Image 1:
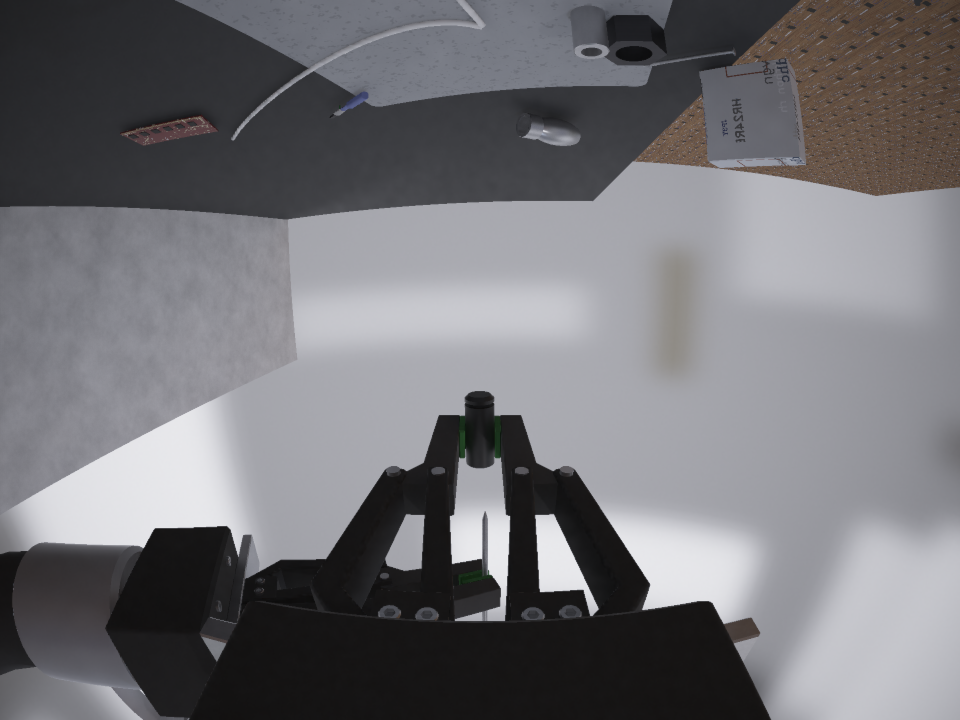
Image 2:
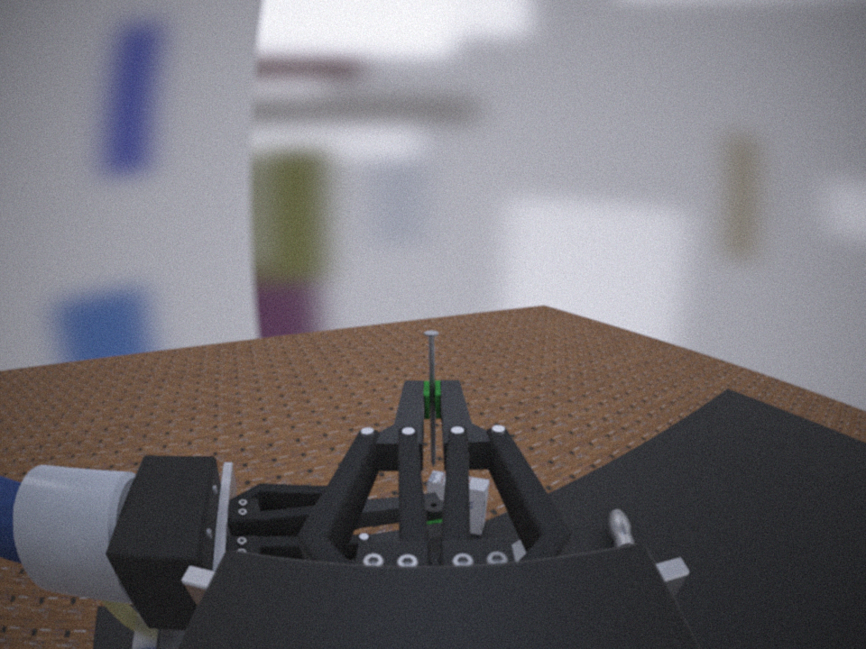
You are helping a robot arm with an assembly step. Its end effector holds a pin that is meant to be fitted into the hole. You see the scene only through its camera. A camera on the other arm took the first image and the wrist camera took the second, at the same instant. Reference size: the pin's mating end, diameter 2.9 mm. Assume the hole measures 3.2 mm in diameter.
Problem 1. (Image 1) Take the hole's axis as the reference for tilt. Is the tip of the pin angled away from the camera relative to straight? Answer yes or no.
yes
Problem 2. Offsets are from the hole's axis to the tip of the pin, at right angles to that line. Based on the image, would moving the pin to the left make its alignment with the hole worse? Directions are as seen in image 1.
No
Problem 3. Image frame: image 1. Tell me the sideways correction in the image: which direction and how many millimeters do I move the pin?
Left, 2 mm
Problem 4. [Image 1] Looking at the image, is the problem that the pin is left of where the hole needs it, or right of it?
It's right of it.
